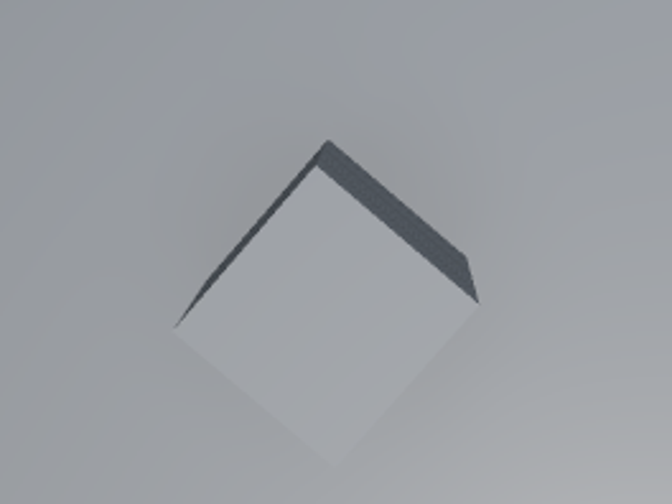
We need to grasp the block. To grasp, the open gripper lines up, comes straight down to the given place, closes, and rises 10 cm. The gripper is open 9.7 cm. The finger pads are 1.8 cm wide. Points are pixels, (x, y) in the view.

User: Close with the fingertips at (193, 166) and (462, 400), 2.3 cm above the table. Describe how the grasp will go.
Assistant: It's held firmly, and lifts cleanly.
